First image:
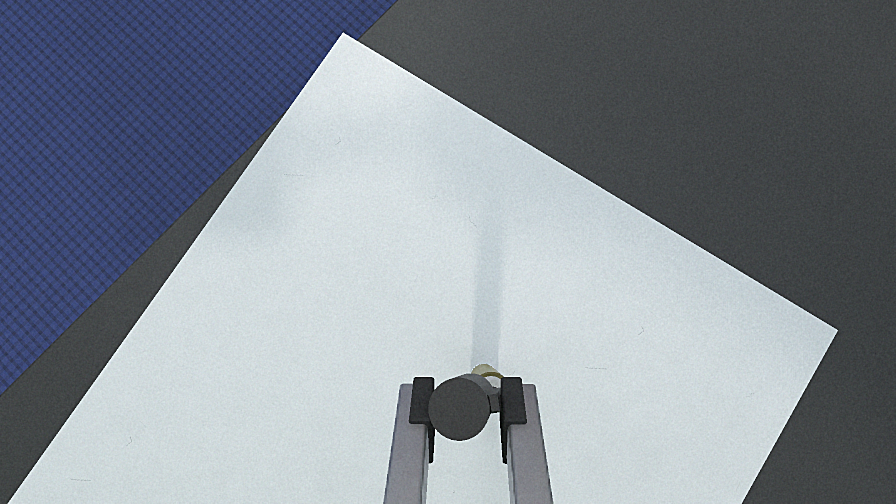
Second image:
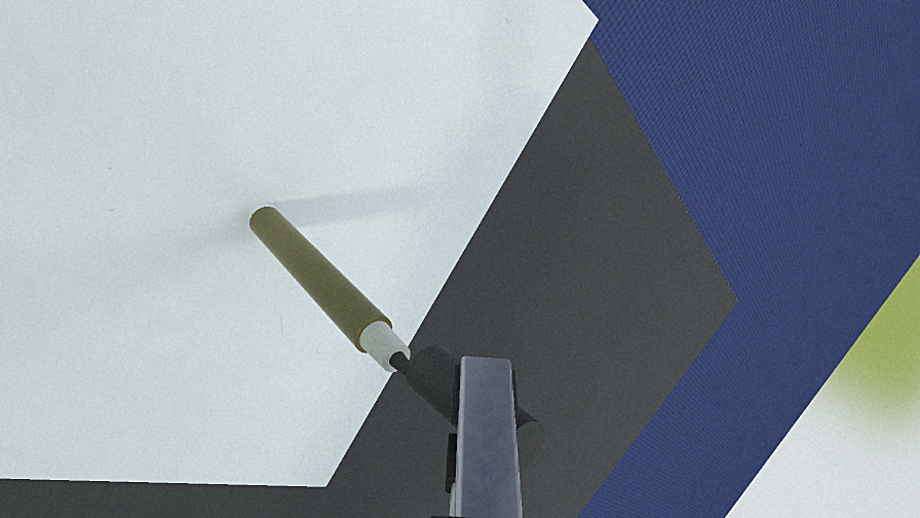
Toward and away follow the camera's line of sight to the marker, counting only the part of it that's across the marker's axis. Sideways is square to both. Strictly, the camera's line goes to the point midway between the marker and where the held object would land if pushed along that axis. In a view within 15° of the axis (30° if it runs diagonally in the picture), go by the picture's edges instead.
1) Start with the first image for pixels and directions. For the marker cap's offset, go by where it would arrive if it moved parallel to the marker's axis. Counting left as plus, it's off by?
7.4 mm
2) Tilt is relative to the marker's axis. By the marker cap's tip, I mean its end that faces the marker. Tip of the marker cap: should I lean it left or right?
Left.
